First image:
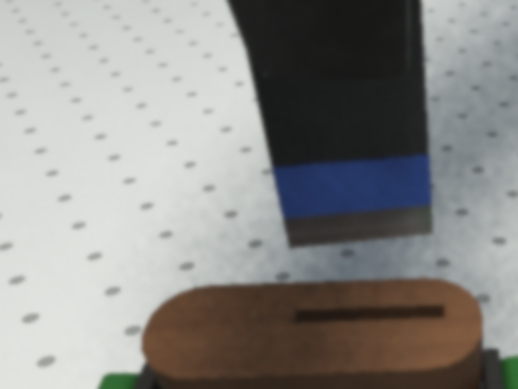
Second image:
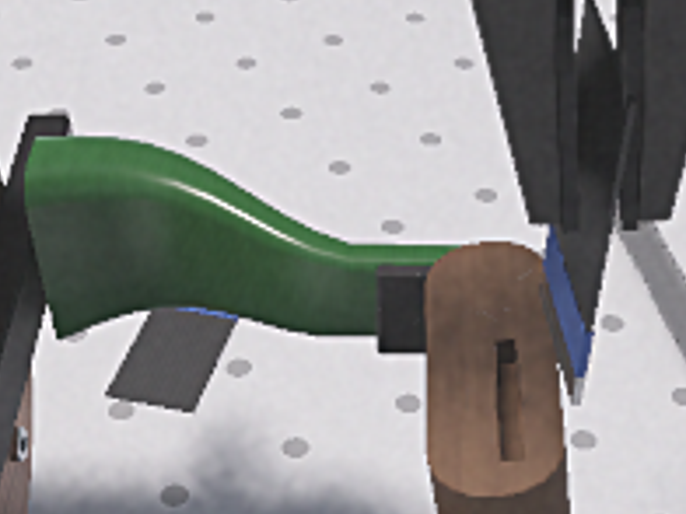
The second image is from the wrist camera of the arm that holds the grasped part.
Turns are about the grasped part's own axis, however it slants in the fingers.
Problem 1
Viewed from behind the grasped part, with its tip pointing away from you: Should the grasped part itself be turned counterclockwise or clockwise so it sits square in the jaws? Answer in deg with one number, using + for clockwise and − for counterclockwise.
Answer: 11
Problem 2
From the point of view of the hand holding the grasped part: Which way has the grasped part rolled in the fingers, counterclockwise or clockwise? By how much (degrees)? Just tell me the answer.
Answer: counterclockwise, 11 degrees
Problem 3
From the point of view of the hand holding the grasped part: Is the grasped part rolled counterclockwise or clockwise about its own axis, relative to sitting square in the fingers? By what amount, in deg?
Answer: counterclockwise, 11 degrees
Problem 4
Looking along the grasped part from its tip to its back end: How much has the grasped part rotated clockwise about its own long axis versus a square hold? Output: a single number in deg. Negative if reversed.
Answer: 11
